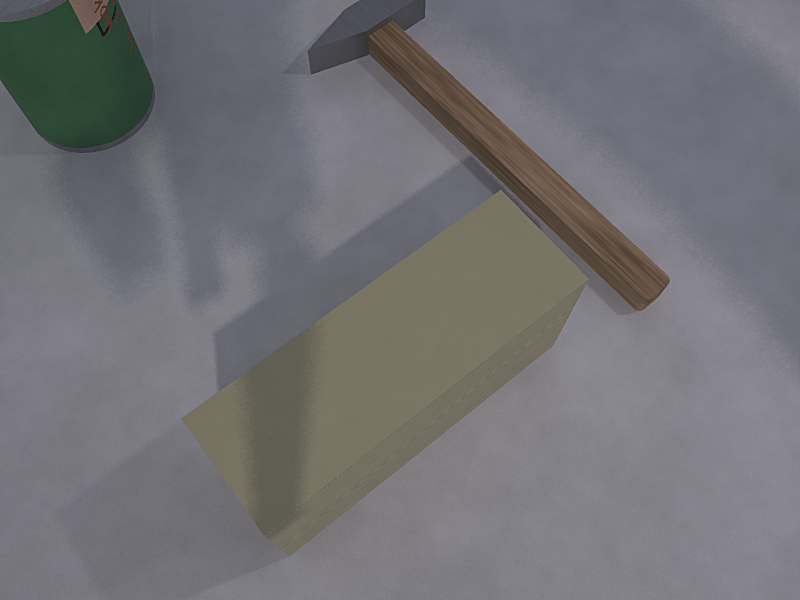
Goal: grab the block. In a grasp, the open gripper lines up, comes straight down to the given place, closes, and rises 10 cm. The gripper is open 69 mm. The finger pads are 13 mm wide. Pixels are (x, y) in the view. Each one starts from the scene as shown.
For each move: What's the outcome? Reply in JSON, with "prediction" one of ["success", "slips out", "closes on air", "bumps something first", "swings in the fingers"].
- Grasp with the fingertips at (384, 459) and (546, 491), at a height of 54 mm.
{"prediction": "bumps something first"}
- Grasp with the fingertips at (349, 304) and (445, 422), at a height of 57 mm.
{"prediction": "success"}
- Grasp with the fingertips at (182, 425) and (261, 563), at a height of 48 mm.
{"prediction": "slips out"}
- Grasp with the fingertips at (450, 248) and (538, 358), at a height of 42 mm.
{"prediction": "swings in the fingers"}
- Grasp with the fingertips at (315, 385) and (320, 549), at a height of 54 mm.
{"prediction": "bumps something first"}
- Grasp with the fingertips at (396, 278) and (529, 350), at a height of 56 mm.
{"prediction": "swings in the fingers"}
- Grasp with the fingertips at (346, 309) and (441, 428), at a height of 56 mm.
{"prediction": "success"}
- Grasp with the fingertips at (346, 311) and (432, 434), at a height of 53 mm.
{"prediction": "success"}
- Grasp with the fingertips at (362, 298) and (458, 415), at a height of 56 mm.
{"prediction": "success"}
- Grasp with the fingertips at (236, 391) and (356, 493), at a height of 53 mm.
{"prediction": "swings in the fingers"}
